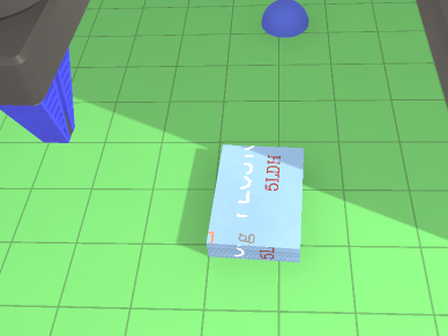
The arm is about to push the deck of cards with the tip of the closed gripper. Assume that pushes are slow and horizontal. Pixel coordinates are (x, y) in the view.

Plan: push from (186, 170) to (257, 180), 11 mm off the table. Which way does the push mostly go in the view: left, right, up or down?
right

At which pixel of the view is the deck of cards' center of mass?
(258, 199)

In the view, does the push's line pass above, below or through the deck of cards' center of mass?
Above it

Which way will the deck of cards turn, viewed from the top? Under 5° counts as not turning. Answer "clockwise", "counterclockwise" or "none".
clockwise
